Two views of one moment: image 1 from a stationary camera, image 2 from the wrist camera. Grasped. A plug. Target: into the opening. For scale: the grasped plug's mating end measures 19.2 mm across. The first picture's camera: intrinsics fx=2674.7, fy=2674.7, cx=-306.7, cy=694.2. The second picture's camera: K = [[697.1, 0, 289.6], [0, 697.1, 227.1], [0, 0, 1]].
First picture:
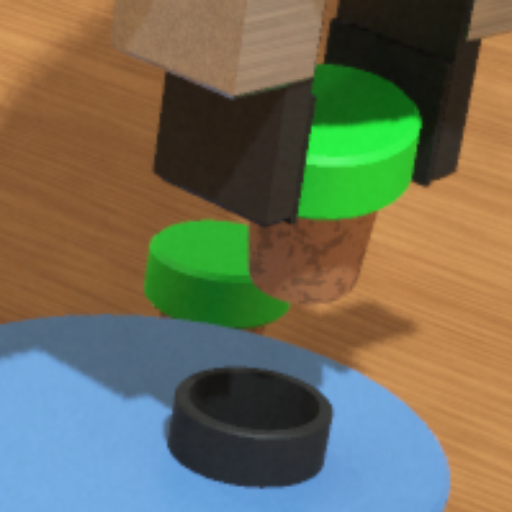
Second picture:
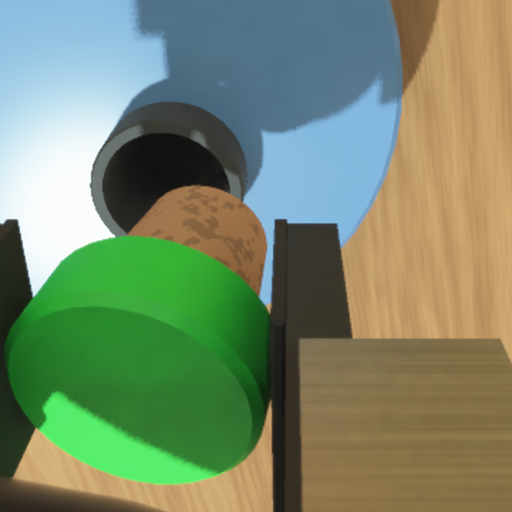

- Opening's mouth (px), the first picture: [254, 400]
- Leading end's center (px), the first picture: [303, 273]
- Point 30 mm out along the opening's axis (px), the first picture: [284, 218]
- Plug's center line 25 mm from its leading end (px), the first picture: [323, 130]
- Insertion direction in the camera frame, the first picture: [-0.04, 0.84, 0.54]
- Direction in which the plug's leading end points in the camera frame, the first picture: [0.04, 0.72, 0.69]
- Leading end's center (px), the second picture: [206, 239]
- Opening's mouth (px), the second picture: [166, 193]
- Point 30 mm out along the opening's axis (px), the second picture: [127, 298]
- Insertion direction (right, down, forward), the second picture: [0.00, -0.46, 0.89]
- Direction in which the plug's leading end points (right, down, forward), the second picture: [0.17, -0.55, 0.82]
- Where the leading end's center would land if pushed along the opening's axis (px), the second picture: [219, 182]
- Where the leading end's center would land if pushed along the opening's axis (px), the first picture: [283, 383]
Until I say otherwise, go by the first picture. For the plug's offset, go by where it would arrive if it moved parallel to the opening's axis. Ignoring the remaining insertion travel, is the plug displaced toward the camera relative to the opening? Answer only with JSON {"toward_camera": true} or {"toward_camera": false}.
{"toward_camera": false}
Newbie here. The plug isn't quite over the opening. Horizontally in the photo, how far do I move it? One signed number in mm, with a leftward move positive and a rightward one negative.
+4.0 mm
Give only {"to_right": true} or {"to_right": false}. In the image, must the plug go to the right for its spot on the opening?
{"to_right": false}
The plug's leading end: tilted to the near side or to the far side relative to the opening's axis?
Far side
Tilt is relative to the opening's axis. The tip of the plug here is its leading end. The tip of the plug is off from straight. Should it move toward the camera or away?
toward
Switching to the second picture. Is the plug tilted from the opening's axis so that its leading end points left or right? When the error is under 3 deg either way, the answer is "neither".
Right
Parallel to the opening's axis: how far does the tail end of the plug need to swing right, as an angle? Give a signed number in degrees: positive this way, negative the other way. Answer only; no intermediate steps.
7
